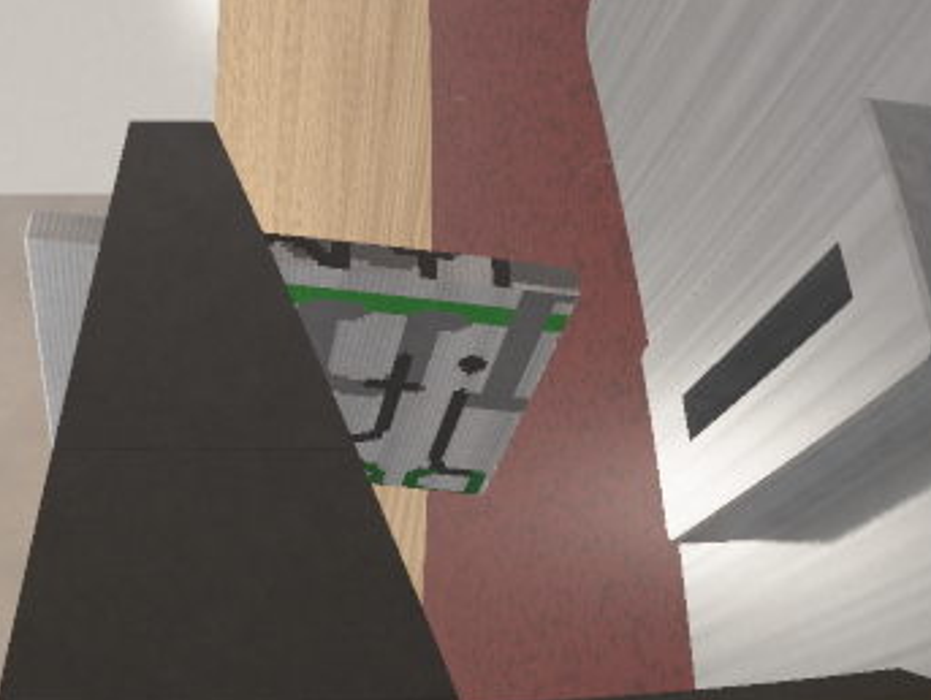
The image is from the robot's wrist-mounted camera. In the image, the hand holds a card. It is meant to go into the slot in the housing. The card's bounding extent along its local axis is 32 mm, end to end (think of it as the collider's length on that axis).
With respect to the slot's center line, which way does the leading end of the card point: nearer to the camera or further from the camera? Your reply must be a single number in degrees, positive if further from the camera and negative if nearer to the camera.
-4
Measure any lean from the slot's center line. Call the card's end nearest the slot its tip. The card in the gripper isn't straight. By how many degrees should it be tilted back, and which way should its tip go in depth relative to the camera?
4°, tip away from the camera
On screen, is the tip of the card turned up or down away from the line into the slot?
down
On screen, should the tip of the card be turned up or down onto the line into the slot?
up
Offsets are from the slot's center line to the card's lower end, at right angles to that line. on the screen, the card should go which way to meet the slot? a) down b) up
b
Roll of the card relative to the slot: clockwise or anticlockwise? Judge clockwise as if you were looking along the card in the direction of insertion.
anticlockwise
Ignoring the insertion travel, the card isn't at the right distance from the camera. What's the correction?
Move it farther from the camera.
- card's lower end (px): (526, 395)
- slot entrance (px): (757, 353)
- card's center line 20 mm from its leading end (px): (224, 363)
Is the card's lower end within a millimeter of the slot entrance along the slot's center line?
no
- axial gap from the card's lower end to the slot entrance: 1.8 cm
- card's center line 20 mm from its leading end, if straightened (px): (223, 395)
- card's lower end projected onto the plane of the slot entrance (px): (765, 394)
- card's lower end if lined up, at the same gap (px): (520, 352)
